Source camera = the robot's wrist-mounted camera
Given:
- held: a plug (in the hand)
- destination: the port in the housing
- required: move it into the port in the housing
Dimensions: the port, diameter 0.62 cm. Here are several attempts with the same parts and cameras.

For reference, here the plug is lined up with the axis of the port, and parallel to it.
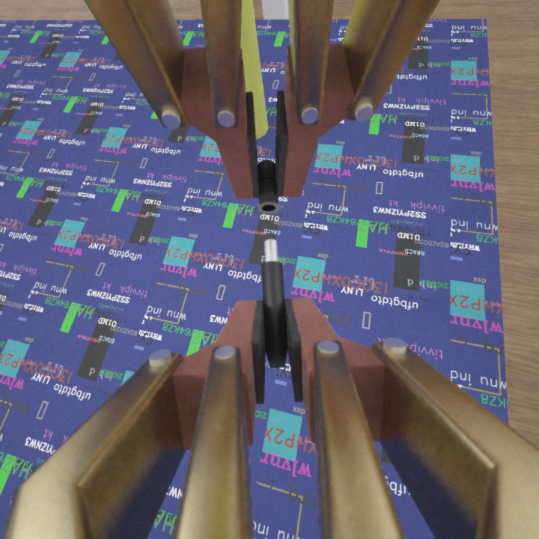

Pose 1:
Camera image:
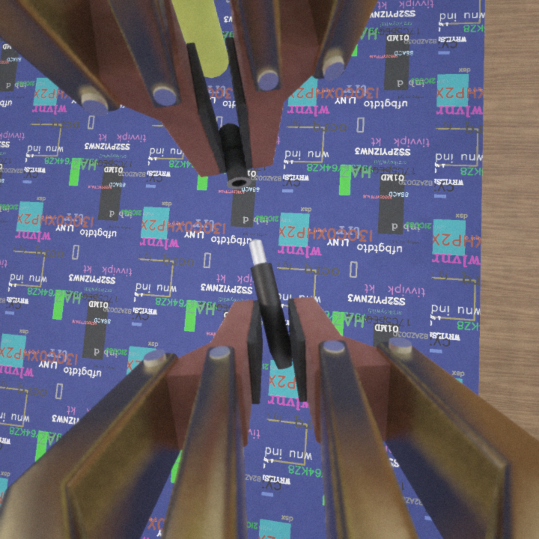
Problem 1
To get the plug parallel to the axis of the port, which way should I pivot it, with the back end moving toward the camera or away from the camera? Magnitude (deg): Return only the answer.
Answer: Away, 5 deg

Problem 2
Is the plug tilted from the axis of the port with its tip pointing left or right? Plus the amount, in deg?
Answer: Left, 3 deg
